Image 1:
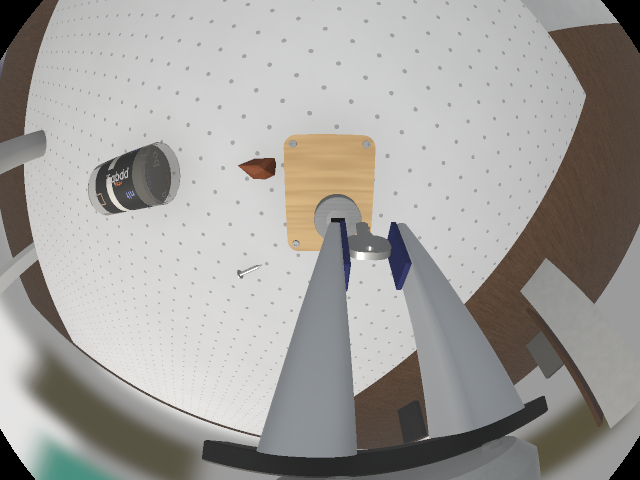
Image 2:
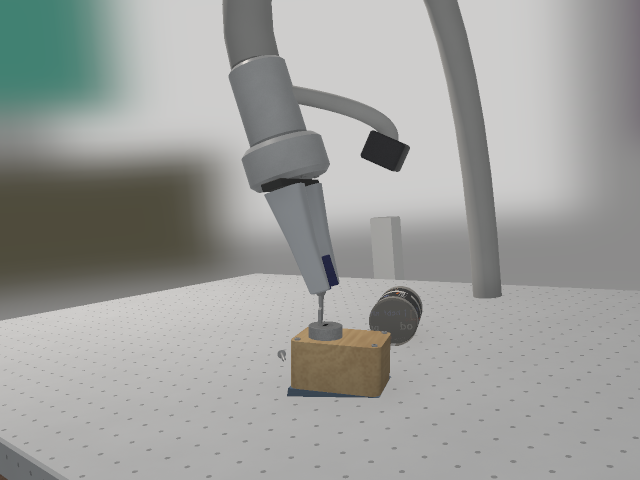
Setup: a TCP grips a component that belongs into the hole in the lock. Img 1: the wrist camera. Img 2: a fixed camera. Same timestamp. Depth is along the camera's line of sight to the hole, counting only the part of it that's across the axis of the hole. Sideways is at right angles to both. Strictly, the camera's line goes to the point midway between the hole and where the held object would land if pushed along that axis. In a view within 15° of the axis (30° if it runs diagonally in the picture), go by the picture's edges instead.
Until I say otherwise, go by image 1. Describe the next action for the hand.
Swing the component's rear end 5° right, pivoting on its tip. Shift the component 12.5 mm left and 5.6 mm closer to the camera. Then push it straight in.
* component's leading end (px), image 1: (362, 223)
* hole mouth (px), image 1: (337, 220)
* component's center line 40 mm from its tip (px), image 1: (369, 254)
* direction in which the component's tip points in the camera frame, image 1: [0.09, -0.39, 0.92]
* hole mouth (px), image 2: (325, 325)
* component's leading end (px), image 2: (320, 323)
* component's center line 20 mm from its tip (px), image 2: (321, 298)
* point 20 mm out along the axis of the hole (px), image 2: (325, 301)
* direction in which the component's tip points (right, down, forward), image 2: [-0.03, 1.00, 0.00]
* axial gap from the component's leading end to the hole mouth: 4.5 mm
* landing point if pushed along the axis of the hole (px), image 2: (320, 328)
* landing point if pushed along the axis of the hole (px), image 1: (361, 221)
